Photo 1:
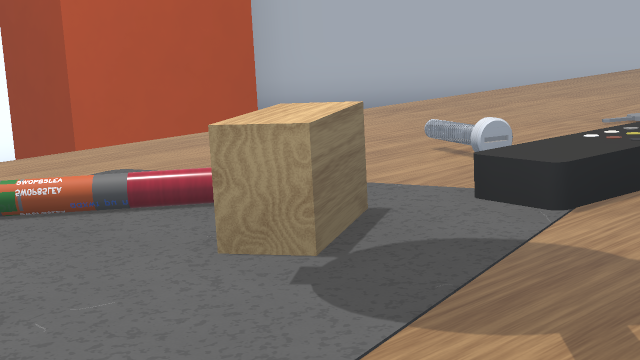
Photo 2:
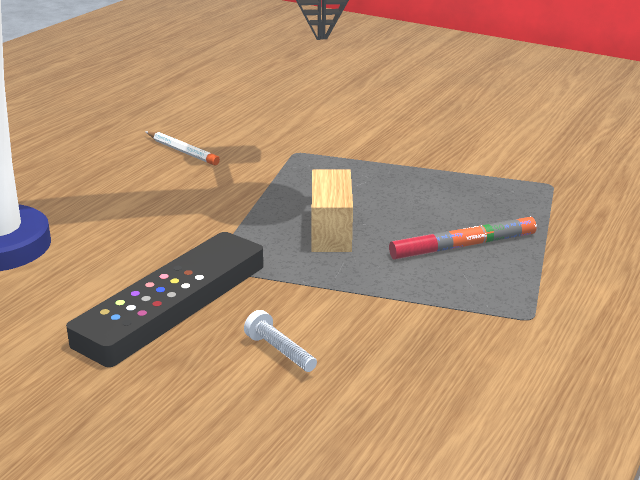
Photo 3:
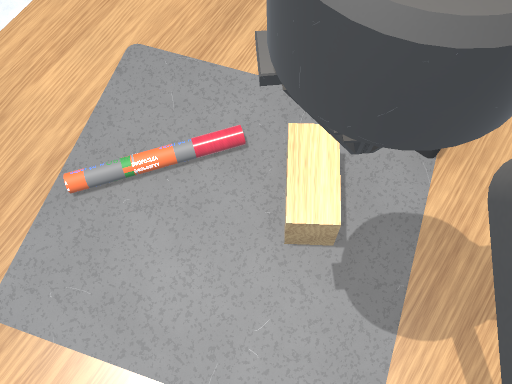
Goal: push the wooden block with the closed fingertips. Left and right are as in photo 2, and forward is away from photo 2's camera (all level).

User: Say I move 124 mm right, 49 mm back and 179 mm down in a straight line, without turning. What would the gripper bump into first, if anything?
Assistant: The table
